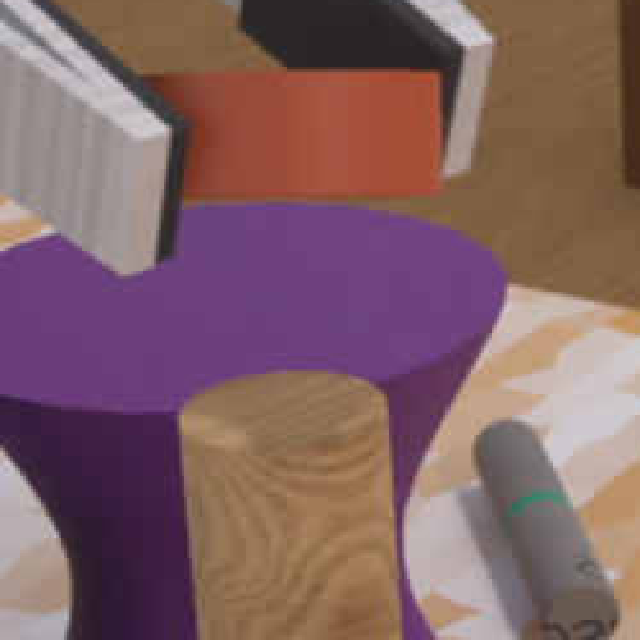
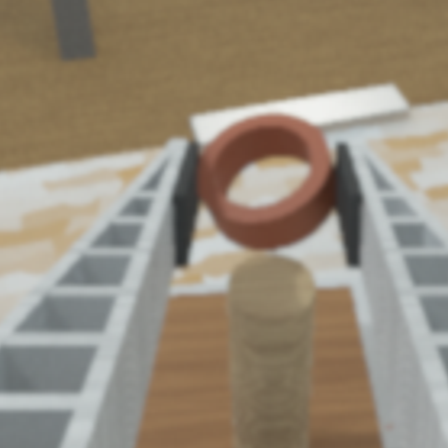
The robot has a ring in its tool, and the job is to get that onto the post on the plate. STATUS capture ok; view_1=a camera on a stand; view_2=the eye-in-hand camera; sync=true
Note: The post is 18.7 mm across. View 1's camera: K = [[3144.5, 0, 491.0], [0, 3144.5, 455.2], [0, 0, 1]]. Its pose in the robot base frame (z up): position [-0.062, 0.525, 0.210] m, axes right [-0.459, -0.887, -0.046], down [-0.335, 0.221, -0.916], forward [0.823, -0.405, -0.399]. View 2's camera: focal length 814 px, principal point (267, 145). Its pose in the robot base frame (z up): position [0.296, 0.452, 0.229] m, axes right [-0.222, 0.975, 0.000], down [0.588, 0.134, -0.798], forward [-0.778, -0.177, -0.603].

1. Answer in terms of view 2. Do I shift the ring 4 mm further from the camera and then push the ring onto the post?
Not yet. That move goes the wrong way. Tilt the ring's top 13 degrees to the right and 13 degrees further from the camera, pivoting on its leading end. Shift the ring 4 mm nearer to the camera. Then guide it straight on.
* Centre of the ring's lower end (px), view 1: (289, 197)
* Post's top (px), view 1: (282, 410)
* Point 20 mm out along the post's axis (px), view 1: (266, 198)
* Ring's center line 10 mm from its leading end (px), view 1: (287, 80)
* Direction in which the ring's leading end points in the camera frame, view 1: [0.01, 1.00, 0.09]
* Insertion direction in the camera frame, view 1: [0.05, 0.92, 0.40]
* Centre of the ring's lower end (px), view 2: (273, 195)
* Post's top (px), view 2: (271, 285)
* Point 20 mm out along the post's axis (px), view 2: (271, 214)
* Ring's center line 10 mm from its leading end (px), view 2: (262, 165)
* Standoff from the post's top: 21 mm
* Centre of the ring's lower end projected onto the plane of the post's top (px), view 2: (273, 270)
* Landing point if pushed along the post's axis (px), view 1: (306, 423)
